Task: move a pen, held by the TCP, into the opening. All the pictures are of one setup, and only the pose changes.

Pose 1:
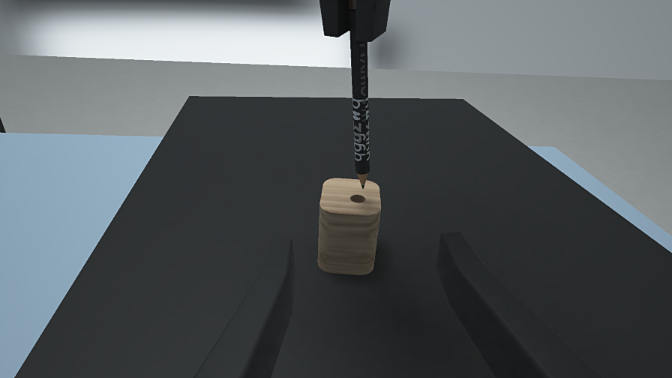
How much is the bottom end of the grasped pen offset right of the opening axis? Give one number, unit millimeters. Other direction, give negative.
2
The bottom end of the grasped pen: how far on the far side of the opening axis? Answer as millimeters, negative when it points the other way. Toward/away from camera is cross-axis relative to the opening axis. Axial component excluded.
1
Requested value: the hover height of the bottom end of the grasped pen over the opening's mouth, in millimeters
6

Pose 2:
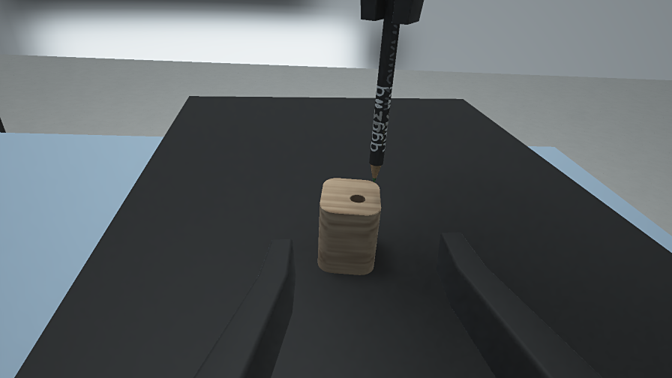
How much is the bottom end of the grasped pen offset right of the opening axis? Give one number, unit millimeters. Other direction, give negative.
8
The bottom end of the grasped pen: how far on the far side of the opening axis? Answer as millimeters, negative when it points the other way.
3
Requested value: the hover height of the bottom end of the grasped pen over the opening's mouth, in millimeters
10

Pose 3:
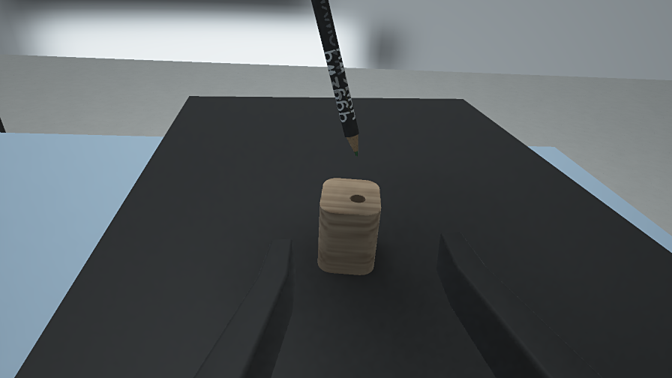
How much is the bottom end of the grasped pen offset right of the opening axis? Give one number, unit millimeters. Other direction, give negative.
-2
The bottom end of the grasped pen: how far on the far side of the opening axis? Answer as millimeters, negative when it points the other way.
-4
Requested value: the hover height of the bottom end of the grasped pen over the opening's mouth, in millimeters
27

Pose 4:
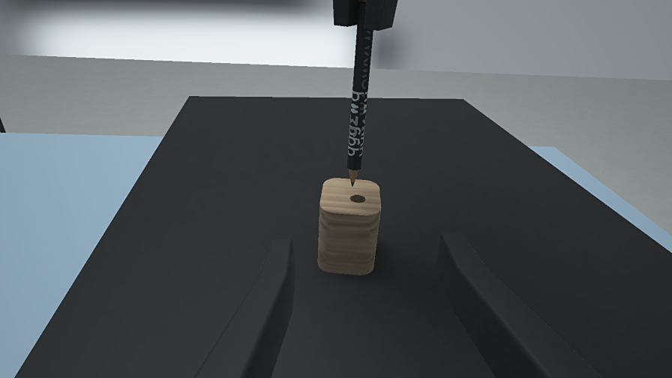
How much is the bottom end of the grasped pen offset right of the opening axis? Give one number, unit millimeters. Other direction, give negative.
-4
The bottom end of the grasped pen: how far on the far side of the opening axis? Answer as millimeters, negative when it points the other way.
2
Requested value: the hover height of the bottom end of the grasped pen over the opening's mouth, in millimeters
7

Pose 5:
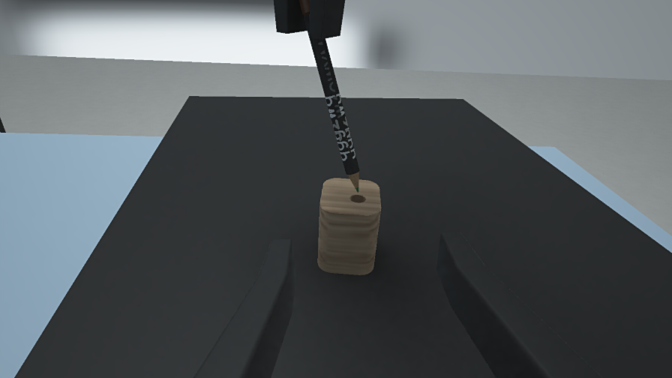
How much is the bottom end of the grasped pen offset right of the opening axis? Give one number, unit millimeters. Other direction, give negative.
0
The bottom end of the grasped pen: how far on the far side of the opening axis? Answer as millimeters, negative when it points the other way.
-3
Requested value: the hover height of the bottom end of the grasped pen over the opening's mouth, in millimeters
6

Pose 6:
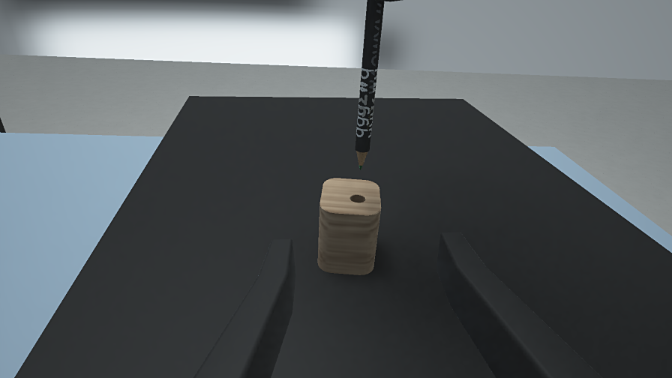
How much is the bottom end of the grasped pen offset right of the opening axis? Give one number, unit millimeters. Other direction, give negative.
0
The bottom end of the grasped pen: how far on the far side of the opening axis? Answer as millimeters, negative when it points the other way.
0
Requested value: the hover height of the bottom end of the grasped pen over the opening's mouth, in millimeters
18

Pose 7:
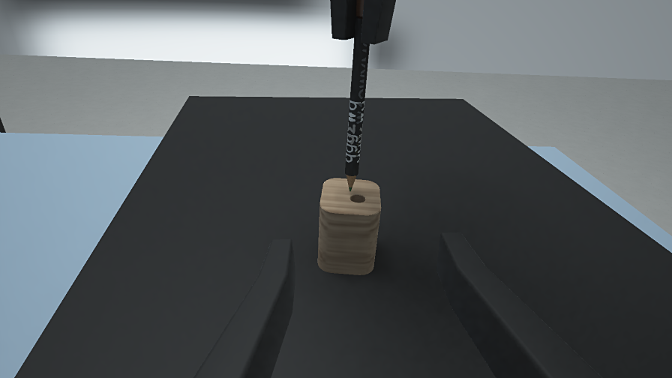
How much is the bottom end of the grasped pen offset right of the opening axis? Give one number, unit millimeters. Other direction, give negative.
-5
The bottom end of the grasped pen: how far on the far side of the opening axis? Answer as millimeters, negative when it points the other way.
7
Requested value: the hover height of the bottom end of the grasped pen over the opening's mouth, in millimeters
0

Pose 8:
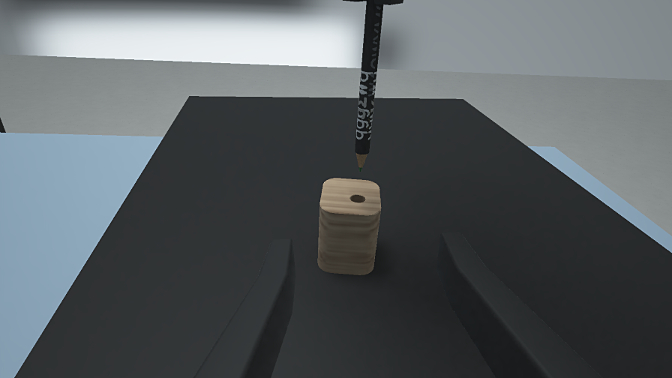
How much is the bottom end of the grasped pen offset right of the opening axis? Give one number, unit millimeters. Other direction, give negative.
0
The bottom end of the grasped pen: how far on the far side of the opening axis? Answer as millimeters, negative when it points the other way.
0
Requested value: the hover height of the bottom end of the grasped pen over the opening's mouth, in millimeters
17
